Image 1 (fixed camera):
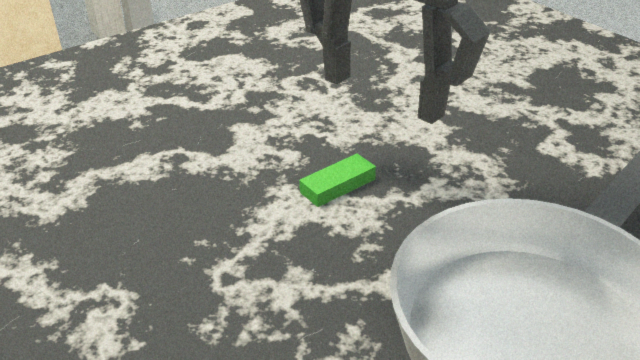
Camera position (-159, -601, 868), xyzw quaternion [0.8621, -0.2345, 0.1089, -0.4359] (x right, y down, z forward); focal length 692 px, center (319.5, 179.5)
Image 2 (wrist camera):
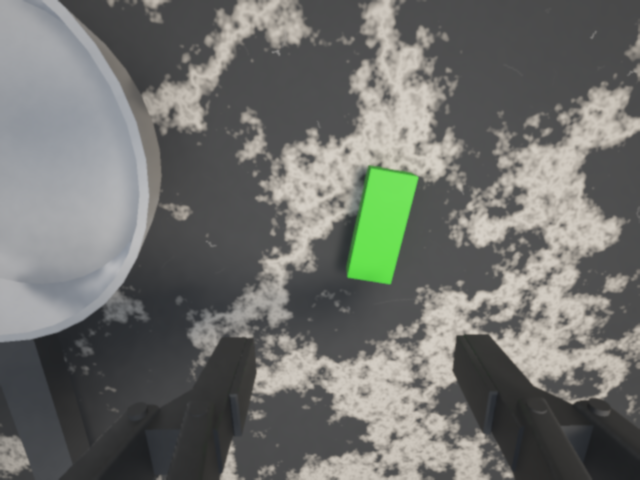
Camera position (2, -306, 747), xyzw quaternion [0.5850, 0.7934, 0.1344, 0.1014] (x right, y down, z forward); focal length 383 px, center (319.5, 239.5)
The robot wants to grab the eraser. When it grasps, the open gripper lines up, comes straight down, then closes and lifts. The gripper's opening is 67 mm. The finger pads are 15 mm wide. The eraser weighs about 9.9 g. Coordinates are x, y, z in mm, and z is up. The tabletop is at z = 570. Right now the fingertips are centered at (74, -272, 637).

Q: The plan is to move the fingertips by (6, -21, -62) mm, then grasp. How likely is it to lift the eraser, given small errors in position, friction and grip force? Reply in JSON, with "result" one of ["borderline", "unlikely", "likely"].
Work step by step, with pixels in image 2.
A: Open fingertips: (231, 276) and (368, 274)
Their height above the table: 6 mm
Way in: a finger hits the eraser at (370, 280).
Answer: {"result": "unlikely"}
